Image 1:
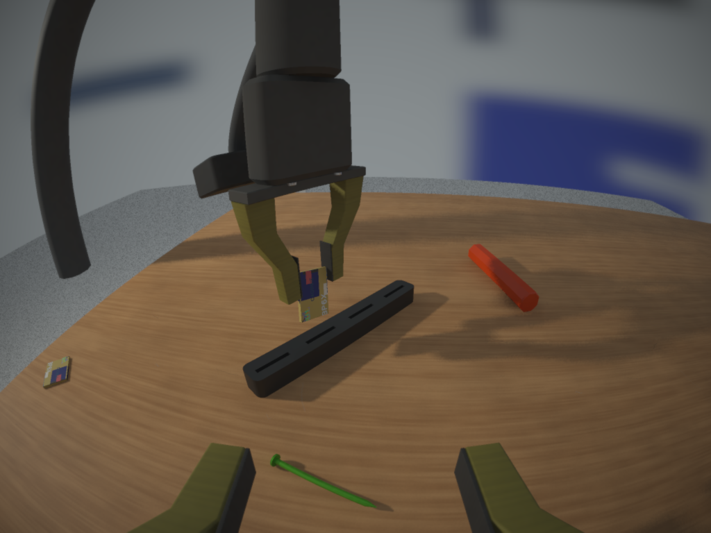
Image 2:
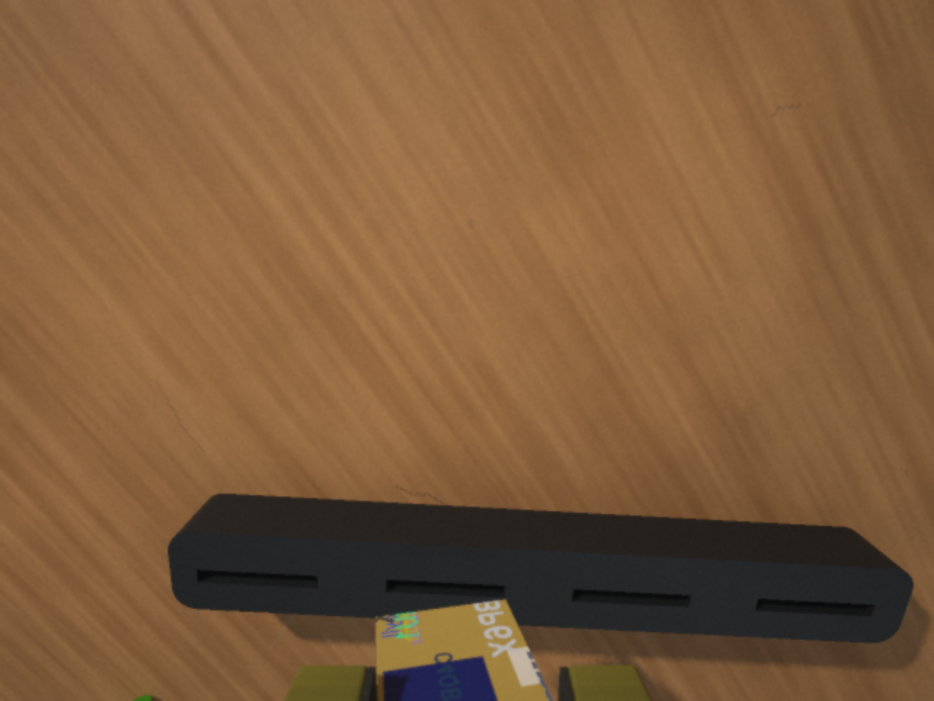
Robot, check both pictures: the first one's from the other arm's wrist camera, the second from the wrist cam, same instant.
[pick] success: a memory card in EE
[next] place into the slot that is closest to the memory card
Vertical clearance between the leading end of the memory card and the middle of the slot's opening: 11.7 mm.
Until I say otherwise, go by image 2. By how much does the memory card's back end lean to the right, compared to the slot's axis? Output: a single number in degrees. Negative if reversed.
10.7

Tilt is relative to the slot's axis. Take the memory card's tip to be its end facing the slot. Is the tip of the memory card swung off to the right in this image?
No.

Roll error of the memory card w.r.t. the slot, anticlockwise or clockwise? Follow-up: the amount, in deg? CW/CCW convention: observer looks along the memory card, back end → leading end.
3.5° anticlockwise

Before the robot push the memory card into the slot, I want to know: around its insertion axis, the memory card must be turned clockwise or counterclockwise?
Clockwise

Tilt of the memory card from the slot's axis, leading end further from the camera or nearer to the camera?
further

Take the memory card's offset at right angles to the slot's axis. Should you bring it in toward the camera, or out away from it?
Out away from it

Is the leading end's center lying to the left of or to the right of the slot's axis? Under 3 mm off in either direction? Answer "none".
none

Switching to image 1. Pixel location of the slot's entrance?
(321, 334)

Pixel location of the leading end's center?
(314, 317)

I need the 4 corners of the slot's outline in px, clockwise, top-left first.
(305, 342), (333, 325), (336, 327), (308, 344)

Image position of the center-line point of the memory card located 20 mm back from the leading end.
(312, 287)

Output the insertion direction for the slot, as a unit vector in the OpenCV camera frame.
[0.03, 0.90, 0.43]

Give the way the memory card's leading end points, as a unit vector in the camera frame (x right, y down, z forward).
[0.03, 0.98, 0.18]

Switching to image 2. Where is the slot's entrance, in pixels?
(445, 588)

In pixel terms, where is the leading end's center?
(442, 612)

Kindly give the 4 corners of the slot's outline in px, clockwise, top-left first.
(385, 579), (505, 585), (504, 597), (385, 591)

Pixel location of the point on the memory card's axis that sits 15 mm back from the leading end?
(456, 671)

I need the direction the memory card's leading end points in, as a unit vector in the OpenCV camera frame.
[-0.20, -0.09, 0.98]

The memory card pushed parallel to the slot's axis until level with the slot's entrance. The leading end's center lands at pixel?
(444, 569)

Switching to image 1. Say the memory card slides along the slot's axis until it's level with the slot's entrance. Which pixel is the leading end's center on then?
(316, 332)

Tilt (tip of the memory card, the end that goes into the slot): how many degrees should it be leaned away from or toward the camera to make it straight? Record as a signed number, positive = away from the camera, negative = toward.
14.8°
